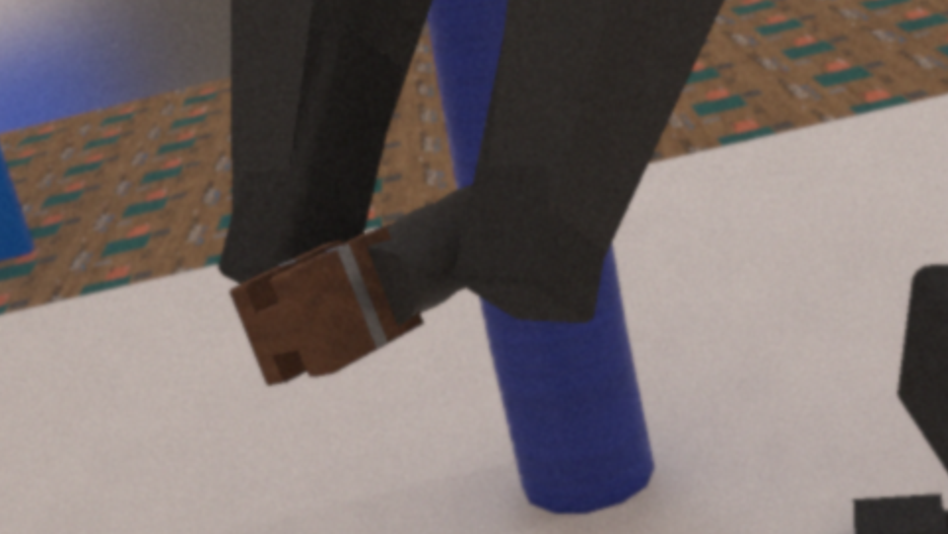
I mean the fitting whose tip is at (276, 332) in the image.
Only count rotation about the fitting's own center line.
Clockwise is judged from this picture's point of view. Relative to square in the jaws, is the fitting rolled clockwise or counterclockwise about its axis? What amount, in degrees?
15° counterclockwise
